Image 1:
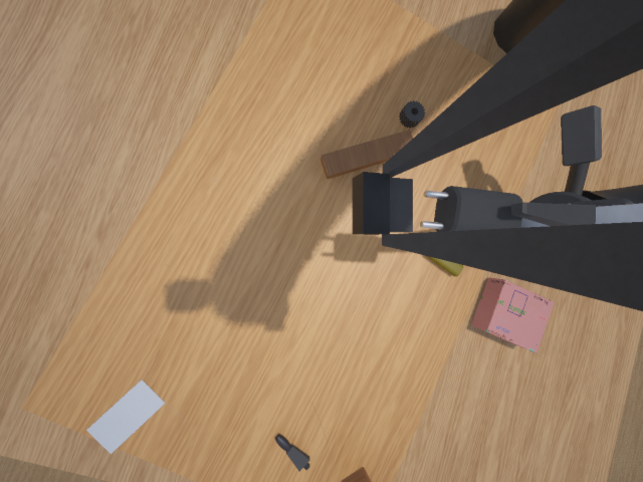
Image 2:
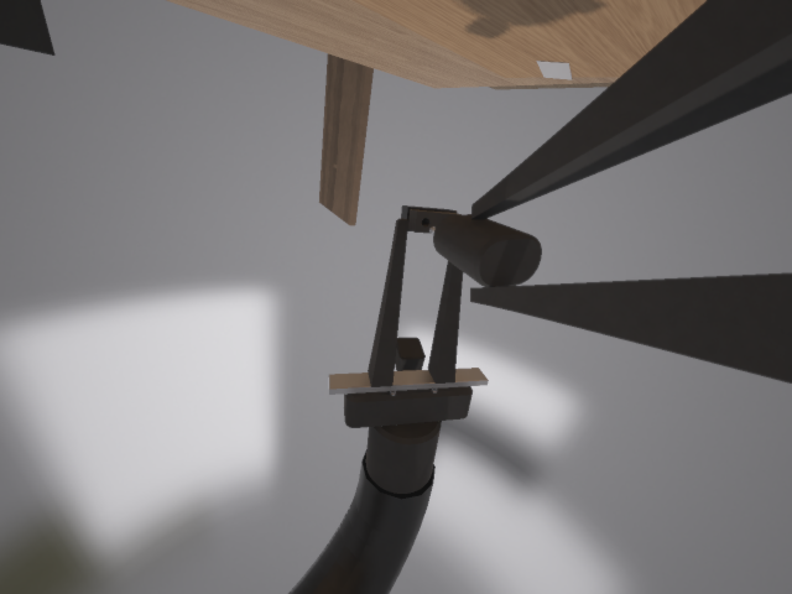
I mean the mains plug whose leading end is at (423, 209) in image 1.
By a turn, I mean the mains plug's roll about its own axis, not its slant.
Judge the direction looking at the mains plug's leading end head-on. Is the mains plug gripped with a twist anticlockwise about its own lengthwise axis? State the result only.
No
